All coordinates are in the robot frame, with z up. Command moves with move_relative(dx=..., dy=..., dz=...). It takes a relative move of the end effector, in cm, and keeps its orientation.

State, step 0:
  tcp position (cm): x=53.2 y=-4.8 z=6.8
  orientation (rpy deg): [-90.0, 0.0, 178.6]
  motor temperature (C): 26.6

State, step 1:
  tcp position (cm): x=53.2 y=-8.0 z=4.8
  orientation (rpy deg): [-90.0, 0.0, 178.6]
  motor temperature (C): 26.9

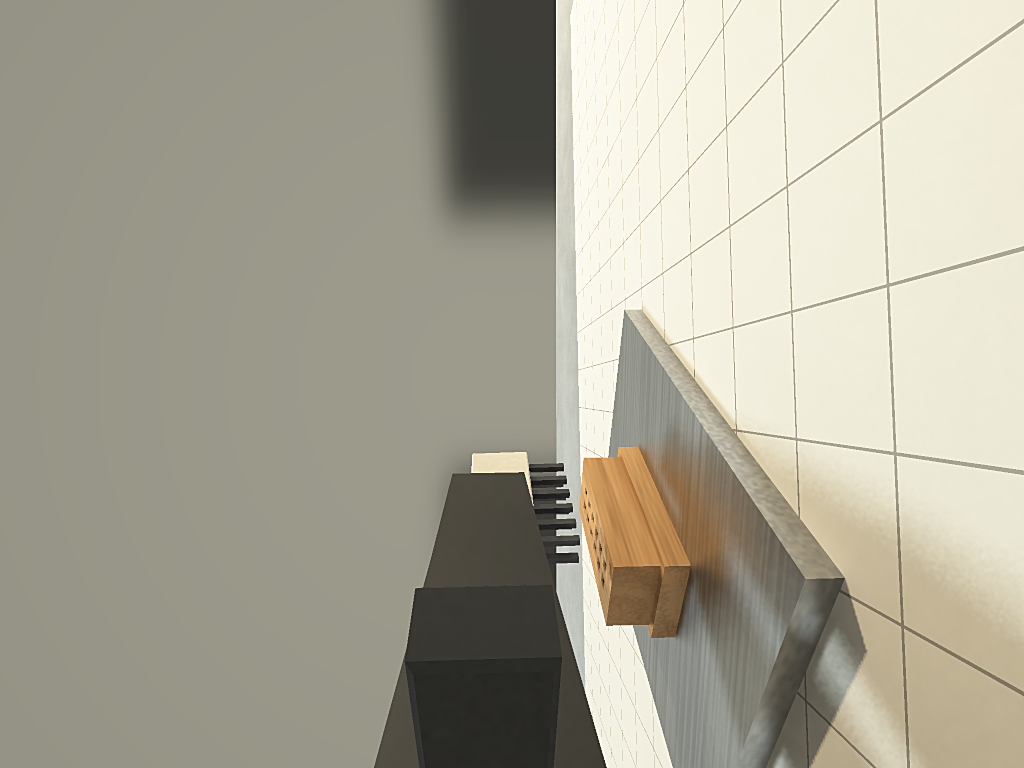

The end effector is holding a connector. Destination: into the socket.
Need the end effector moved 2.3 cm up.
move_relative(dx=0.0, dy=0.0, dz=2.3)
